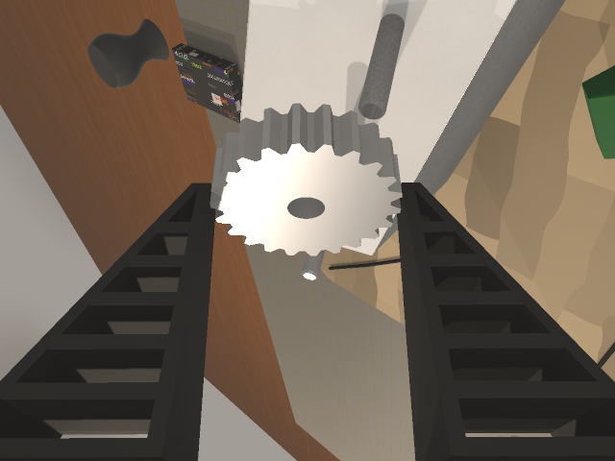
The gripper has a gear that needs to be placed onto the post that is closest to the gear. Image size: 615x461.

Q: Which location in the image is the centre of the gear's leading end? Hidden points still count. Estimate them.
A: [306, 170]
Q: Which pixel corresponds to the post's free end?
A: [371, 111]
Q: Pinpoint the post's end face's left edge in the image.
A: [361, 108]
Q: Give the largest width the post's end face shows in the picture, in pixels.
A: 21 px
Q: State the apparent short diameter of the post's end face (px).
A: 15 px
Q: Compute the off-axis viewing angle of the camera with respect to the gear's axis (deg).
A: 50.7°
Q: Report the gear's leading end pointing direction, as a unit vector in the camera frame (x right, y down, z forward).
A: [0.00, -0.84, 0.54]
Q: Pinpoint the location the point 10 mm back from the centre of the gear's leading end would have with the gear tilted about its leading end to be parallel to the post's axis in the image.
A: [296, 202]
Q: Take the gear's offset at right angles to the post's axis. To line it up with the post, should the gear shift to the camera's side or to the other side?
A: the camera's side
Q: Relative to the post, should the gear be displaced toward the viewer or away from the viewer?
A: Toward the viewer
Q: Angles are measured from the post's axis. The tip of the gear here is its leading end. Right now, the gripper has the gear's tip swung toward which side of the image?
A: Left
